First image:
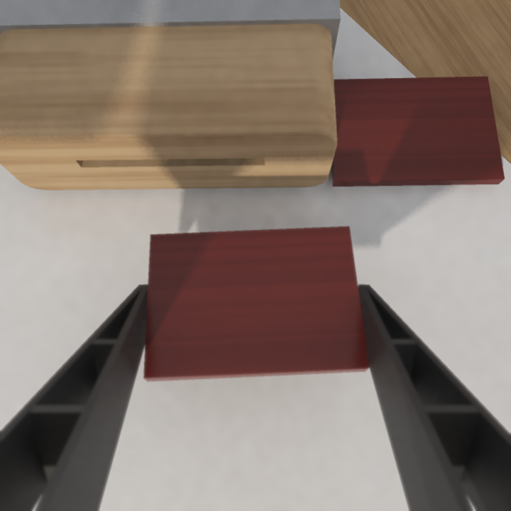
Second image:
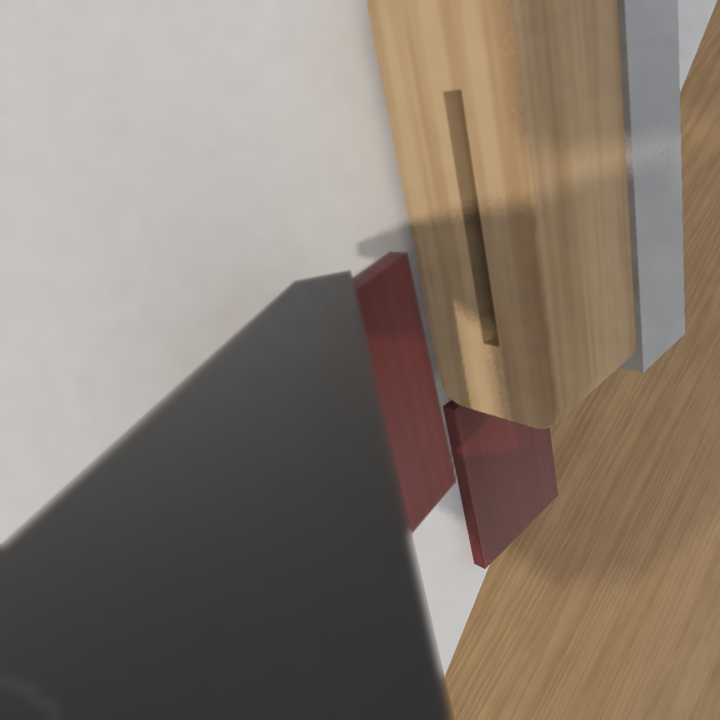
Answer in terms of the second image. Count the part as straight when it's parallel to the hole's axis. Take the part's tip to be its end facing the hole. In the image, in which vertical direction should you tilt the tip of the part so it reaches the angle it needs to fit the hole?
Down
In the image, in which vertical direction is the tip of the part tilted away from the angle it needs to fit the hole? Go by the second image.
Up
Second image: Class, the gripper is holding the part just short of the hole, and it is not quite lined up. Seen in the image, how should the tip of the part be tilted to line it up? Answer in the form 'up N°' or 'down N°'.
down 6°
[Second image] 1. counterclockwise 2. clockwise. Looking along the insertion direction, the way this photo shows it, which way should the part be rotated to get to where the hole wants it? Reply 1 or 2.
1
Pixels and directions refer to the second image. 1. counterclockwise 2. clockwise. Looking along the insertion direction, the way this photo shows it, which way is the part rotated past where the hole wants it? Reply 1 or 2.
2
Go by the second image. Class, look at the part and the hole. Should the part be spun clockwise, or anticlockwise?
anticlockwise
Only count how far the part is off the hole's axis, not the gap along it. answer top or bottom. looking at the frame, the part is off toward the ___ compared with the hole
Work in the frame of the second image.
bottom
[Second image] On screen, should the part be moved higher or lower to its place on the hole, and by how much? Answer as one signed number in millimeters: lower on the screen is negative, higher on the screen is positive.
+21.5 mm
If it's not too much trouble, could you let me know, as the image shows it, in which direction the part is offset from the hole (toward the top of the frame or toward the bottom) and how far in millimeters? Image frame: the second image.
Toward the bottom of the frame, 21.5 mm
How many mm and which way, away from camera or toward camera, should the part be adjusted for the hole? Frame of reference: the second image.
11.4 mm toward the camera.
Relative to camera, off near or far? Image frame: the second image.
Far
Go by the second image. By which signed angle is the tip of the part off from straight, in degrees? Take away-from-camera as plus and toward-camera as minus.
+5°
